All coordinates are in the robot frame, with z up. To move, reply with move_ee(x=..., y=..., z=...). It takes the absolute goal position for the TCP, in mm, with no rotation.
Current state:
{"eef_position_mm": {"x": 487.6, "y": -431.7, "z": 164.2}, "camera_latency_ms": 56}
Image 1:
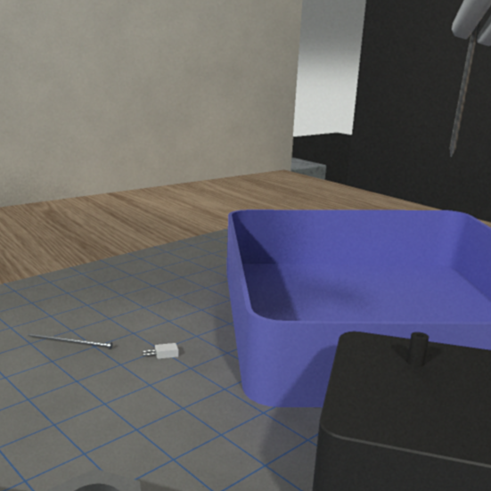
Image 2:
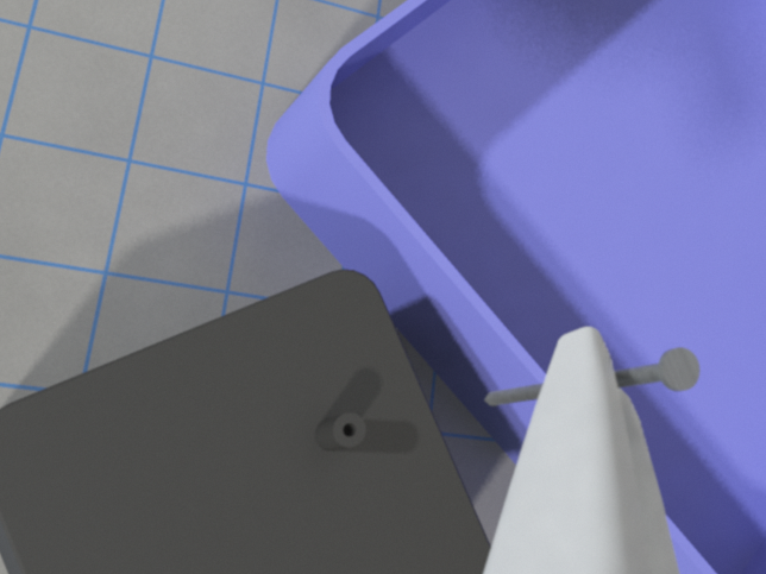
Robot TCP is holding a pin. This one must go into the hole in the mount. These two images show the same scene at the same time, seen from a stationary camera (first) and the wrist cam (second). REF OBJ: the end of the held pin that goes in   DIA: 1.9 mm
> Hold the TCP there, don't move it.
move_ee(x=487.6, y=-431.7, z=164.2)
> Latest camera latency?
56 ms
